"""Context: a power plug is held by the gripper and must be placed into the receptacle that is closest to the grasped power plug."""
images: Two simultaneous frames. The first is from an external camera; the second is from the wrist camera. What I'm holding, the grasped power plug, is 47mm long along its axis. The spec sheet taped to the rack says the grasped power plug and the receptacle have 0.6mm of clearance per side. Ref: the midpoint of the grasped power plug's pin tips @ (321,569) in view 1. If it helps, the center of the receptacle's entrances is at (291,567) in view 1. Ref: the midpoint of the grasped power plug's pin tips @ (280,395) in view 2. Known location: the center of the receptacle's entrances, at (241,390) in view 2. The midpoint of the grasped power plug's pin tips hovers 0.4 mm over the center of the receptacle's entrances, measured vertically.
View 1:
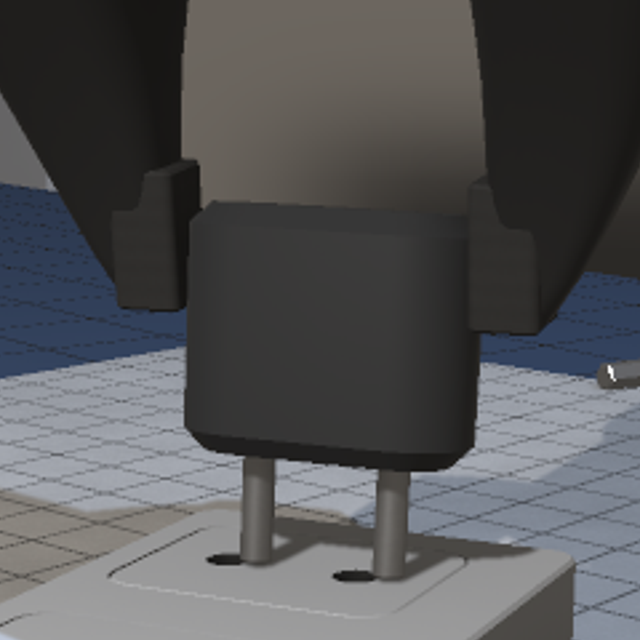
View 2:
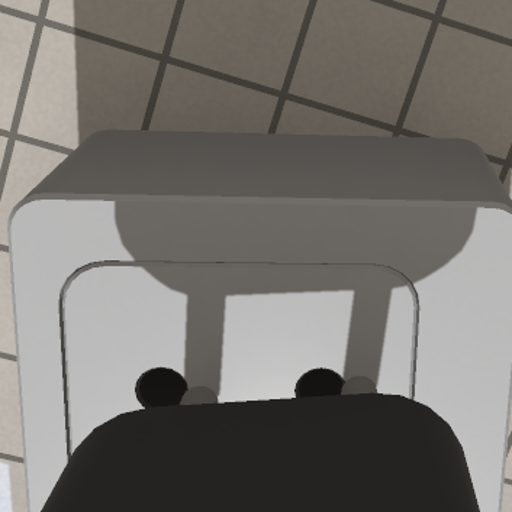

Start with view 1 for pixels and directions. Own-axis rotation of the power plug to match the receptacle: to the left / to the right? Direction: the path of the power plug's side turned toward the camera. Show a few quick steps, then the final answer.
Across its leading end, its midline runs from (241,560) to (403,579)
Matched to the receptacle, that would run from (244,559) to (401,580)
So it's rolled about 4° to the right
=> left

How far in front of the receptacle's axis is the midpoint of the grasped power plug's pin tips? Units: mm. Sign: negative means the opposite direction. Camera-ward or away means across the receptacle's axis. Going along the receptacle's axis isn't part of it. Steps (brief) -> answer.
View 1: leading end at (321,569), receptacle at (291,567)
View 2: leading end at (280,395), receptacle at (241,390)
Let g be the gap along the axis, d the offset away from view 1's camera, and s the offset to the right in view 1
s ≈ 4.0 mm
In view 1 it looks -0.3 mm out along the axis: 0.96 g + 0.28 d = -0.3
In view 2 it looks -0.1 mm out along the axis: 0.57 g - 0.67 d - 0.48 s = -0.1
Solving: g = 0.4 mm, d = -2.4 mm
=> 2.4

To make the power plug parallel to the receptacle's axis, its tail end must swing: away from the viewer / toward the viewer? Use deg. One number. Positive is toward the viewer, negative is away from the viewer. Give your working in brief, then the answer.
If it were straight, the power plug would be seen about 74° from end-on
It's seen about 79° from end-on
Its tail end leans 79 - 74 = 5° away from the viewer, so its leading end points toward the viewer
=> 5

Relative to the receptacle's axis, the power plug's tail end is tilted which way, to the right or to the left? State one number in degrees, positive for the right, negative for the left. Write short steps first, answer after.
Leading end at (321,569)
30 mm back along its center line: (331,344)
If it were straight, that would be at (321,346)
The difference has a component of 10.3 px to the right
At about 7.71 px/mm, that's 10.3 / 7.71 = 1.3 mm
Its tail end leans asin(1.3 / 30) = 2° that way, so its leading end points to the left
=> 2

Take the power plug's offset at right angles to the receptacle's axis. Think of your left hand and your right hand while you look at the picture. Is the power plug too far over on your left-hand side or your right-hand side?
It's too far over on the right-hand side.

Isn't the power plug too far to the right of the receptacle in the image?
Yes
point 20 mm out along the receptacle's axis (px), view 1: (290,421)
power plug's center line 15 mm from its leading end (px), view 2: (270,472)
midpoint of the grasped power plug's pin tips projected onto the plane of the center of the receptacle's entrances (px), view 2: (280,393)
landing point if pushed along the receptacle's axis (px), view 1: (321,572)
